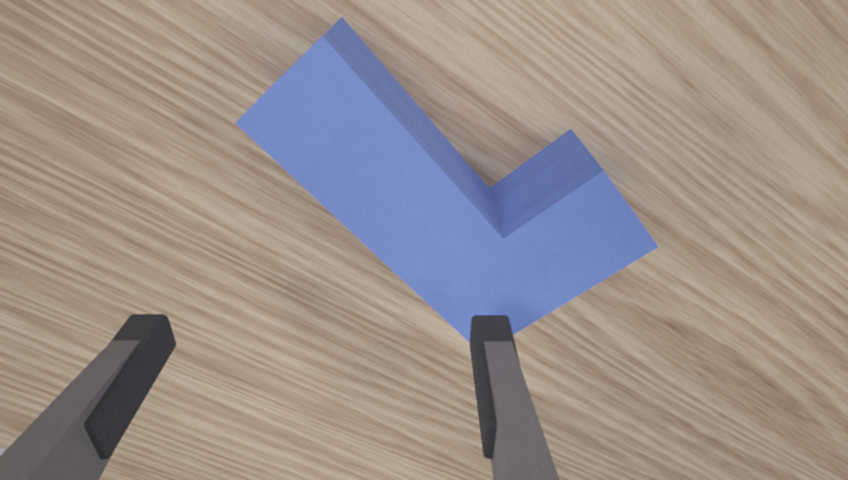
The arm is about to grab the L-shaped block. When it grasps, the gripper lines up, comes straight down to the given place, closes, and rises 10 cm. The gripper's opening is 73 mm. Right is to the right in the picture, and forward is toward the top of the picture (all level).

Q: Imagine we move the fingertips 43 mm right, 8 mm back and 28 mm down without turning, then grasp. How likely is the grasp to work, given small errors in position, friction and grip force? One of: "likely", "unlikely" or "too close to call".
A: unlikely

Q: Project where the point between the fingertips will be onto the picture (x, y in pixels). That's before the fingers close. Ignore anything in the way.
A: [481, 286]

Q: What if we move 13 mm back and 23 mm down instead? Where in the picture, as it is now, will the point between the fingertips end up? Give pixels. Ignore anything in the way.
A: [339, 313]

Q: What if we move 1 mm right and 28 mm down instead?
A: [340, 267]

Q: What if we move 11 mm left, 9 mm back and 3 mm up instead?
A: [279, 365]

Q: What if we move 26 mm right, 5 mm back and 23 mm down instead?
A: [428, 291]
